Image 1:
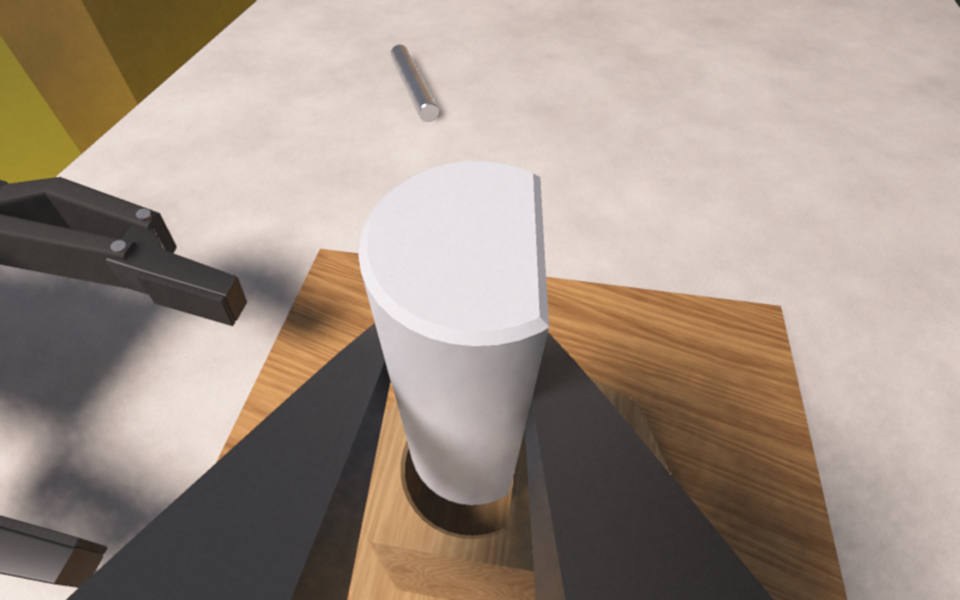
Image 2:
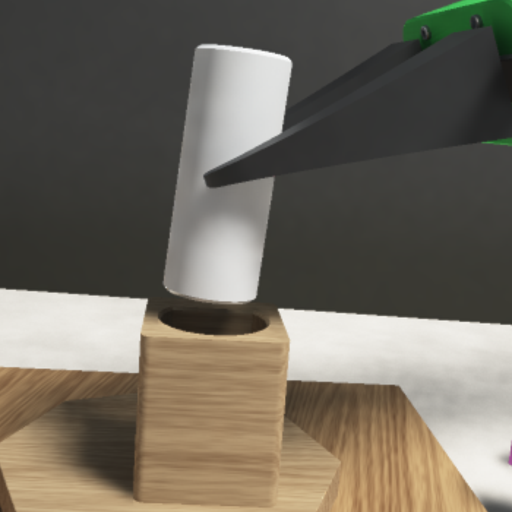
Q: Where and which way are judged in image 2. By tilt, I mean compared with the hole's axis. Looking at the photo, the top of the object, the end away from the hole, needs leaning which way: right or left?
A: left
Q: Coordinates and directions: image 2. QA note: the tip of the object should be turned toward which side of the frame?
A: Right
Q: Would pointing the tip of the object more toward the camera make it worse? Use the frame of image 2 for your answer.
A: Yes
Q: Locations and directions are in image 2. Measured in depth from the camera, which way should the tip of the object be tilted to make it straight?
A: Away from the camera
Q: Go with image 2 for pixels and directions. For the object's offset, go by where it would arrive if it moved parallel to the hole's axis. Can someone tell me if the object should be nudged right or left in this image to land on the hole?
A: It should be nudged right.
